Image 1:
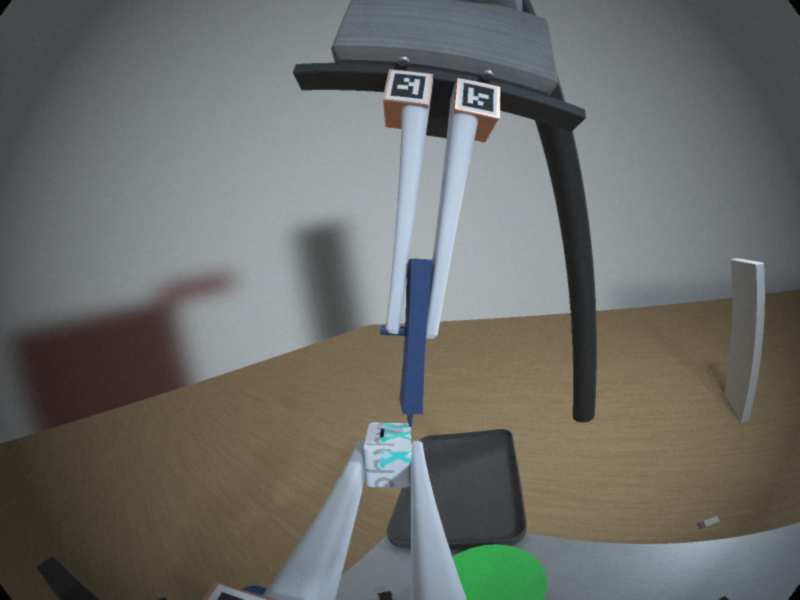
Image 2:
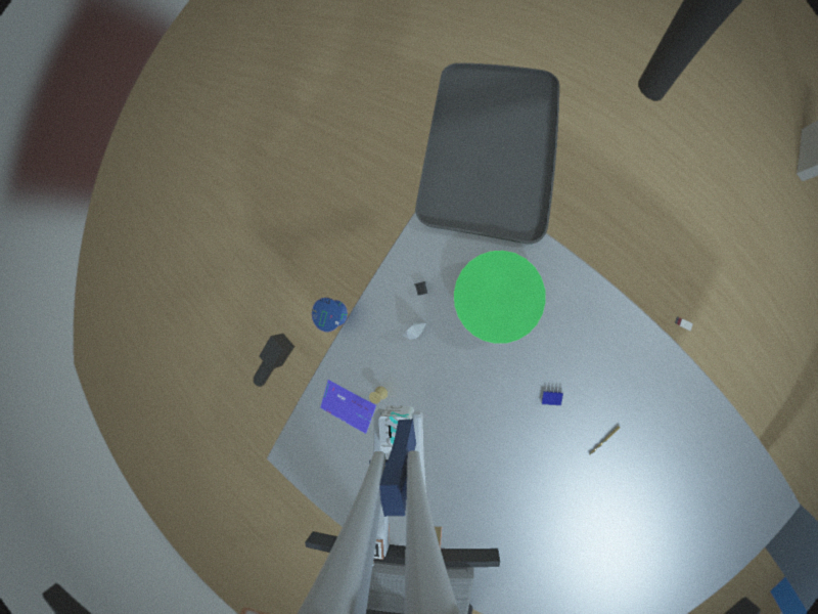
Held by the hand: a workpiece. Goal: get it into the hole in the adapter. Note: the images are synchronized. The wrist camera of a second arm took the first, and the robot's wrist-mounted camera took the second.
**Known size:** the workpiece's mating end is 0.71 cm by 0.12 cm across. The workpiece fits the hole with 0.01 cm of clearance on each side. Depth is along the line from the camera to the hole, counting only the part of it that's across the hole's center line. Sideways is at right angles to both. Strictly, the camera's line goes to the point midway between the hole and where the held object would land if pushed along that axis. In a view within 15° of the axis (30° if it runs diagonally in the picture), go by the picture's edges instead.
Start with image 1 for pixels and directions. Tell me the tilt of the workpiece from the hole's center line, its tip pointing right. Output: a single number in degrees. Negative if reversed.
-3
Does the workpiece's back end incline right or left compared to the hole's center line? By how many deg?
Right, 3°
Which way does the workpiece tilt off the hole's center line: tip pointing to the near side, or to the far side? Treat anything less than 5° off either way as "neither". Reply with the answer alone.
neither
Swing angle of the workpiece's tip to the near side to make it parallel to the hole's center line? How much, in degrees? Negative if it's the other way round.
+1
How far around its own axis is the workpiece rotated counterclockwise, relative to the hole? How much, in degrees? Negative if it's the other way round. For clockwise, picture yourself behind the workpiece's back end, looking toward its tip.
+6
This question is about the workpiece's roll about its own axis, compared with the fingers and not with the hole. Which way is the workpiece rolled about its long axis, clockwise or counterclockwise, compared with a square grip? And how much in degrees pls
Counterclockwise, 6°
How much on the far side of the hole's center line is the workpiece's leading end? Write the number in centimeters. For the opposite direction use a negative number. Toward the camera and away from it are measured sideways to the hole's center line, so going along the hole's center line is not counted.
+0.4
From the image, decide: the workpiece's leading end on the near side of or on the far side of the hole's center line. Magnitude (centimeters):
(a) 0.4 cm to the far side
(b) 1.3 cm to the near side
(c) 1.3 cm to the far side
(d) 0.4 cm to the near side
a
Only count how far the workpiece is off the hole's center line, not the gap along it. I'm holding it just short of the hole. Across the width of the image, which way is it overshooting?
To the right.
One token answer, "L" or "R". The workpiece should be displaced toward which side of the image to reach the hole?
L
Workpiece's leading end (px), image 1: [409, 422]
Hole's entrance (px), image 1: [382, 432]
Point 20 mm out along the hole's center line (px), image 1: [381, 383]
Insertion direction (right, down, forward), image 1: [0.00, 1.00, 0.07]
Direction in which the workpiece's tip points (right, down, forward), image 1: [-0.05, 1.00, 0.08]
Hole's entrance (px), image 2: [389, 431]
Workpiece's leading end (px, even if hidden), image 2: [408, 426]
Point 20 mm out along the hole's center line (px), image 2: [381, 449]
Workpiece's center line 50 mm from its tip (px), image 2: [395, 483]
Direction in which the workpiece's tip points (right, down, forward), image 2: [0.09, -0.05, 0.99]
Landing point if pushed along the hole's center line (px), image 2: [409, 424]
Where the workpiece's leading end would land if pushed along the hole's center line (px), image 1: [409, 427]
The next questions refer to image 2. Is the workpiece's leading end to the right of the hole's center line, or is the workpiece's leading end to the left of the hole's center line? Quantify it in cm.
Right, 0.8 cm
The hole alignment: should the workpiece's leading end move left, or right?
Left
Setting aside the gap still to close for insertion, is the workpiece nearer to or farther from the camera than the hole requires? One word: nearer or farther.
nearer
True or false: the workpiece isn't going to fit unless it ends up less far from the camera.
False
